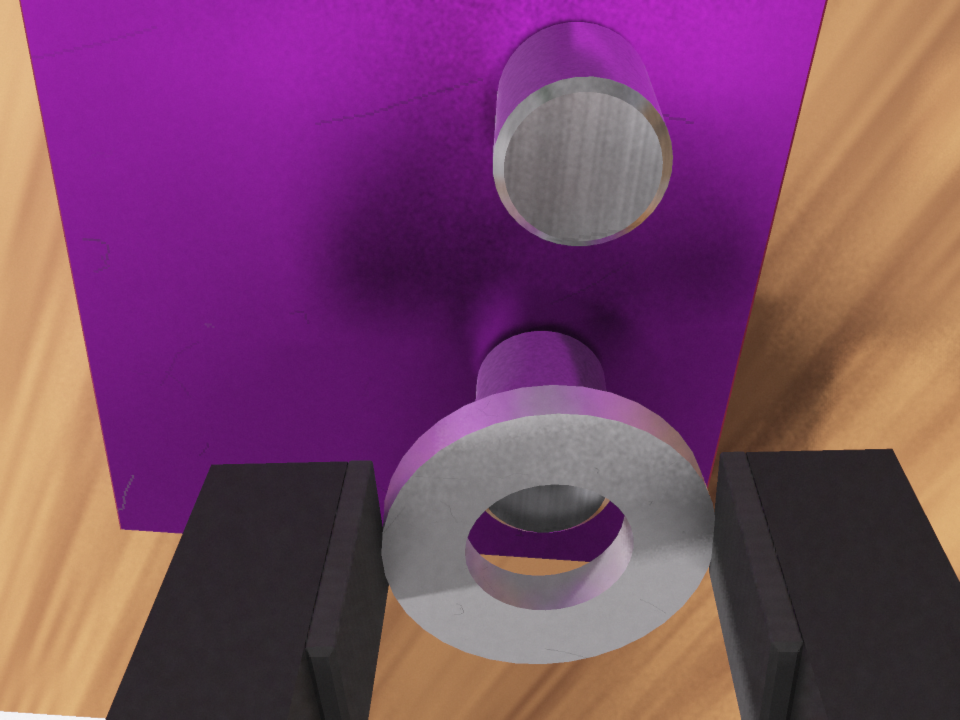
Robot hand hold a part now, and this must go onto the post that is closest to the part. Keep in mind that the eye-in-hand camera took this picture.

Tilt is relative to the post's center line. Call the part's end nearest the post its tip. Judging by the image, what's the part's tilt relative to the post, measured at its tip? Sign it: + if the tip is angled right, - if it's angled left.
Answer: -5°
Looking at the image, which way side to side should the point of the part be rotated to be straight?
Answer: Right
